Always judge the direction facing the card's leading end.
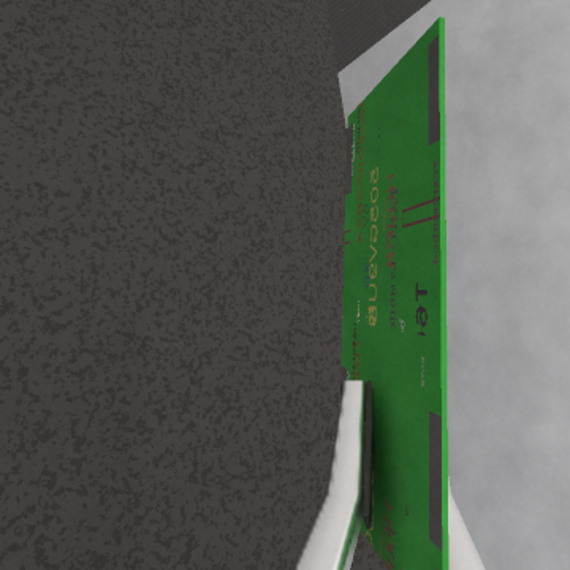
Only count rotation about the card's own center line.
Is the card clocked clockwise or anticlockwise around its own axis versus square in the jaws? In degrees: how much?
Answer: anticlockwise, 19°
